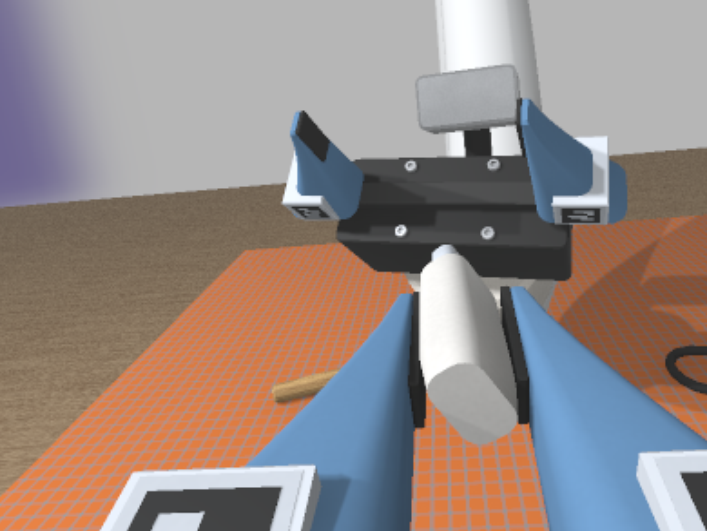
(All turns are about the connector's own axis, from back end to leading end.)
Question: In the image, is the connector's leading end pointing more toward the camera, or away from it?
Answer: Away
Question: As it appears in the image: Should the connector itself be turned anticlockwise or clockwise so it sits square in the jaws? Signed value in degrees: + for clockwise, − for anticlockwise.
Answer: 30.3
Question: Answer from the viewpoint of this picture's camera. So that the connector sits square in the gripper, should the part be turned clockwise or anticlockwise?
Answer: Clockwise
